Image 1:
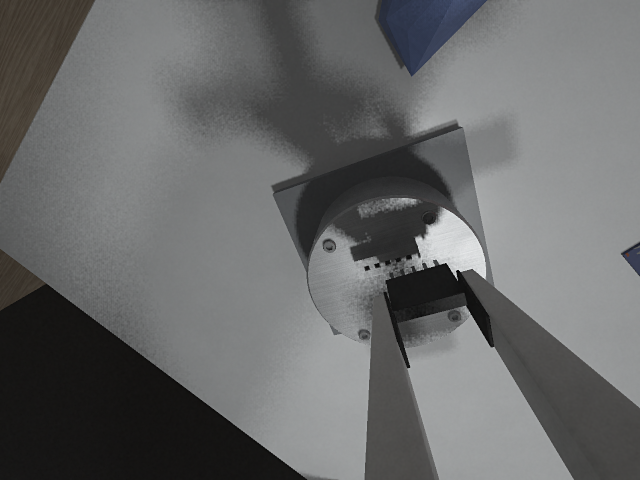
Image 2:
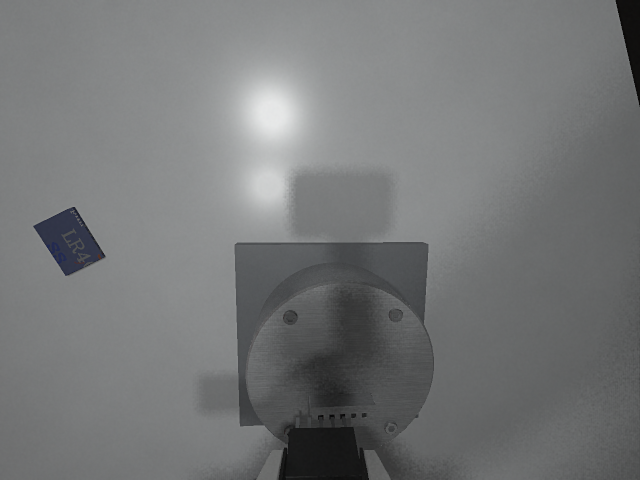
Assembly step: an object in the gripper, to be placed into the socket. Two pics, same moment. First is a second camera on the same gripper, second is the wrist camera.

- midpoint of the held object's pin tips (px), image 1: (412, 267)
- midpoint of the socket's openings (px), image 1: (387, 262)
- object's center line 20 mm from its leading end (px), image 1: (422, 291)
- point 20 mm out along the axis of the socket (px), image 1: (391, 285)
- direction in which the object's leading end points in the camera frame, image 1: [0.07, -0.39, 0.92]
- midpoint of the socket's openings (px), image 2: (342, 416)
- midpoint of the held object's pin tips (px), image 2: (320, 418)
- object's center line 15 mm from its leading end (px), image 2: (322, 445)
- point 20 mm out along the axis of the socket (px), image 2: (350, 451)
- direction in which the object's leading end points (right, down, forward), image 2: [-0.03, -0.15, 0.99]
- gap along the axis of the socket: 5 mm
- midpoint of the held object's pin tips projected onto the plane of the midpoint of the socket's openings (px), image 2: (320, 411)
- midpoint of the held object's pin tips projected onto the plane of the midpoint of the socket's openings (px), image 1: (411, 262)

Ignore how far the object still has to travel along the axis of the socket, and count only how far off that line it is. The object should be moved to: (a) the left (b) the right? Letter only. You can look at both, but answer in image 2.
b

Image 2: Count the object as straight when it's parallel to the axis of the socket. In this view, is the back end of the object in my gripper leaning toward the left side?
Yes

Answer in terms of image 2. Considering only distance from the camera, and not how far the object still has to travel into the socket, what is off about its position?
It is too close to the camera

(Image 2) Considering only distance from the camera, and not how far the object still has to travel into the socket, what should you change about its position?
Move it farther from the camera

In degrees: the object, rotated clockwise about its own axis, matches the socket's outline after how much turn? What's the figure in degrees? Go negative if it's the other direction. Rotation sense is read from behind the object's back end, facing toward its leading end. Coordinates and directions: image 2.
1

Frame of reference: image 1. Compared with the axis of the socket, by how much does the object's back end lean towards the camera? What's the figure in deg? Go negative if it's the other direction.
0
